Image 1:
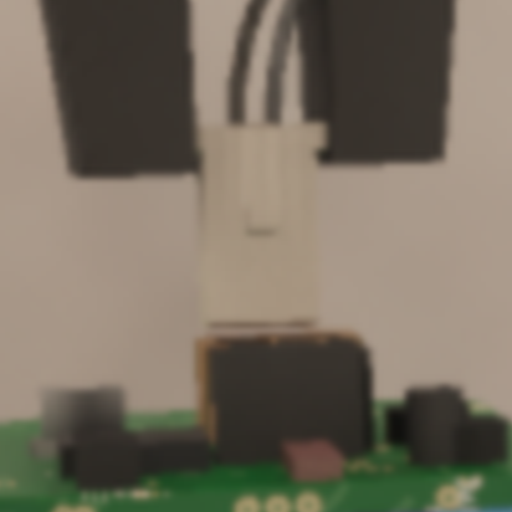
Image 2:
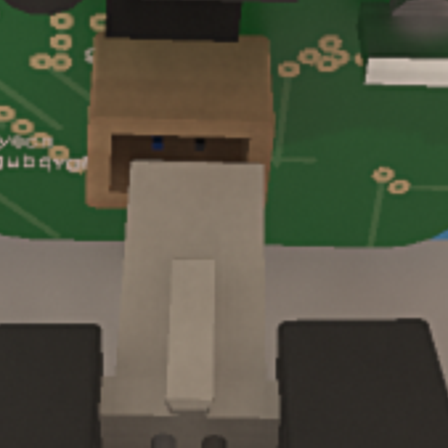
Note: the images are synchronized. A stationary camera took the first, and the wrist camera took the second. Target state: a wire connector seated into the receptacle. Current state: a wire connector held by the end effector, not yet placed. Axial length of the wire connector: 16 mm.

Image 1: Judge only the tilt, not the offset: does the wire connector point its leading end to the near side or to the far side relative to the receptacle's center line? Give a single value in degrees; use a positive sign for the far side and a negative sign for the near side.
-7
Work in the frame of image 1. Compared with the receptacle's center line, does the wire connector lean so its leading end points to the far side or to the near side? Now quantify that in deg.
7° to the near side
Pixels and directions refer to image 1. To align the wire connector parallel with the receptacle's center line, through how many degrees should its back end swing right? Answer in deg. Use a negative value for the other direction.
-1
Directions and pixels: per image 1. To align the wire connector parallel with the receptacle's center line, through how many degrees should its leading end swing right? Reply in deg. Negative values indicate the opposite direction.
1
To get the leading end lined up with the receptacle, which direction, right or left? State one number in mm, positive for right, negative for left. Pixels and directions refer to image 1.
1
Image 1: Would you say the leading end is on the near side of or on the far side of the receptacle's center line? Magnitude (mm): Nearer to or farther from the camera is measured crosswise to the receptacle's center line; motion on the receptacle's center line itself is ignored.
0 mm
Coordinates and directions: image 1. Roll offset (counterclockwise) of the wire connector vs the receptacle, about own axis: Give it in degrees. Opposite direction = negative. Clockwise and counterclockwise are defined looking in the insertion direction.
3
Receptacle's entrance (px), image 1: (277,337)
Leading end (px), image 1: (259,326)
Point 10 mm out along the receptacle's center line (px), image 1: (271,211)
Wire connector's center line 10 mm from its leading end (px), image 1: (256,200)
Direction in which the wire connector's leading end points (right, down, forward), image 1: [0.02, 0.99, -0.16]
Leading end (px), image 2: (197,182)
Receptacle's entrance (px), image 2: (178,165)
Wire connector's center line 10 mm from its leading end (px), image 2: (192,335)
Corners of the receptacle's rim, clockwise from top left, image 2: (111,133), (250,137), (243,196), (109,192)
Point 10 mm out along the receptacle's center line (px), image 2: (177,306)
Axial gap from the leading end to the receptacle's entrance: 1 mm
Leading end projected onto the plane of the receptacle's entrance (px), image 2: (197,170)
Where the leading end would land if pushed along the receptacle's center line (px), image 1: (260,338)
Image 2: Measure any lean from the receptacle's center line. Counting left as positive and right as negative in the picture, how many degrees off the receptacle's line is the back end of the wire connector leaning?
2°
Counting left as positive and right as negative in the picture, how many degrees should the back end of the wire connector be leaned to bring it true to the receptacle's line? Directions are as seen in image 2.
-2°
